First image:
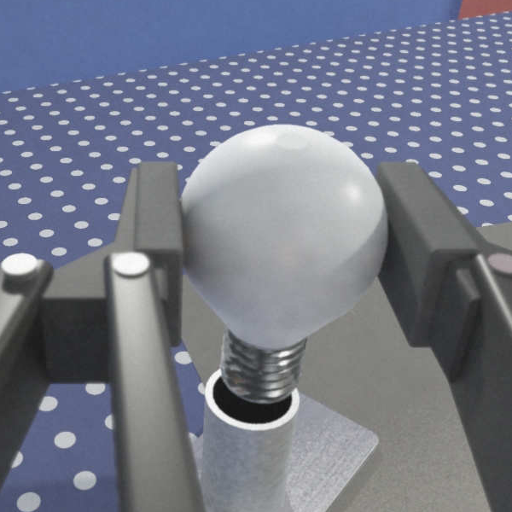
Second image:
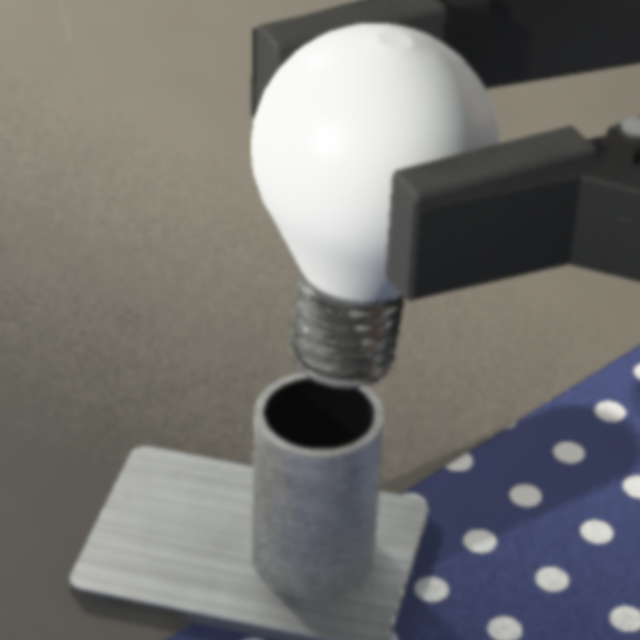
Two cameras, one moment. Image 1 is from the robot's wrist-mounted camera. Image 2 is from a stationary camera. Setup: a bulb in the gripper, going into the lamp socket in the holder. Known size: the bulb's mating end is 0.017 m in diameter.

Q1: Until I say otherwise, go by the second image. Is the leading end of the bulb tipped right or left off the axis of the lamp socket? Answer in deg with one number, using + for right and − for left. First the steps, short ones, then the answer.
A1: Leading end at [340, 358]
50 mm back along its center line: [387, 80]
If it were straight, that would be at [354, 86]
The difference has a component of 33.6 px right
At about 6.93 px/mm, that's 33.6 / 6.93 = 4.8 mm
Its top leans asin(4.8 / 50) = 6° that way, so its leading end points left
Answer: -6
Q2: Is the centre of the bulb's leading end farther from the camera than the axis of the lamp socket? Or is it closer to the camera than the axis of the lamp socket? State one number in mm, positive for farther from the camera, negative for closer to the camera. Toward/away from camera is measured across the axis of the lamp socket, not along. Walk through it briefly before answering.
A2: The second image: leading end at [340, 358], lamp socket at [319, 412]
The first image: leading end at [259, 373], lamp socket at [252, 394]
Let g be the gap along the axis, d the offset away from the second image's camera, and s the offset to the right in the second image
s ≈ 2.9 mm
In the second image it looks 8.7 mm out along the axis: 0.76 g + 0.65 d = 8.7
In the first image it looks 1.1 mm across the axis (right is positive): 0.95 d - 0.31 s = 1.1
Solving: g = 9.6 mm, d = 2.1 mm
Answer: 2.1
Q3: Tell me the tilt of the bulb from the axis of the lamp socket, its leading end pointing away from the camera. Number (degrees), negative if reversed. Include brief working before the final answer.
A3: If it were straight, the bulb would be seen about 51° from end-on
It's seen about 54° from end-on
Its top leans 54 - 51 = 3° farther from the camera, so its leading end points closer to the camera
Answer: -3
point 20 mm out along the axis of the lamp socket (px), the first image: [259, 324]
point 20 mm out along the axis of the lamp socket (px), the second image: [323, 313]
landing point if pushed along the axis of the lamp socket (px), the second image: [338, 404]
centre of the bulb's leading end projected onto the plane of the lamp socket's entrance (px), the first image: [256, 406]
